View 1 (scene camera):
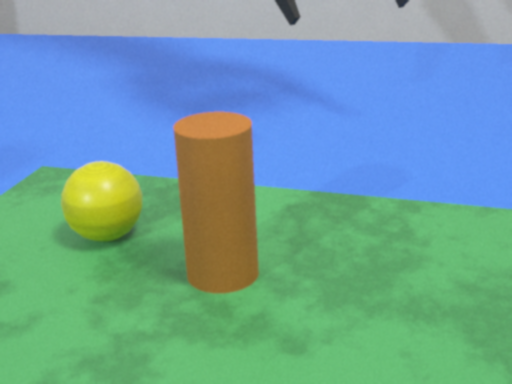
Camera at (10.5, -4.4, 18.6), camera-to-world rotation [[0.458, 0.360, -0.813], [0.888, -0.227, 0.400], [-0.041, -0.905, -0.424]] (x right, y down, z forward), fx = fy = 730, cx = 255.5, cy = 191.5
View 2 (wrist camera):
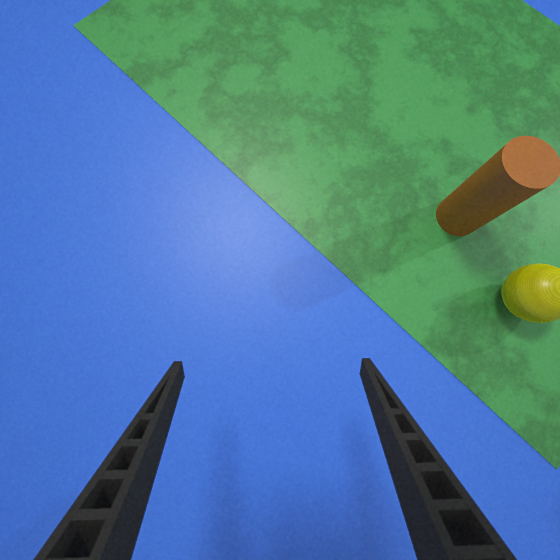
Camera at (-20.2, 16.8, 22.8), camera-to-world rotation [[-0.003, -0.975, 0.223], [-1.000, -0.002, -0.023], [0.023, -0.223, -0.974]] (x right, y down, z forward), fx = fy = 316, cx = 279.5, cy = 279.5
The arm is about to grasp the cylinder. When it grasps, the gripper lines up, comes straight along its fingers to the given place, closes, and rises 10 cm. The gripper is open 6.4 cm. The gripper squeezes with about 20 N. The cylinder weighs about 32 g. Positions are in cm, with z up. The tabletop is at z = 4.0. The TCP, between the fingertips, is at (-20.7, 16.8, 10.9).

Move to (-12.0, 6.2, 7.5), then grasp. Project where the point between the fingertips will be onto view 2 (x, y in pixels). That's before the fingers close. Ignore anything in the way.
(472, 195)

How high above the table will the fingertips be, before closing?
3.5 cm

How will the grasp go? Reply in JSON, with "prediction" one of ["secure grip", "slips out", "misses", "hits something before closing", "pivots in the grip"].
{"prediction": "secure grip"}
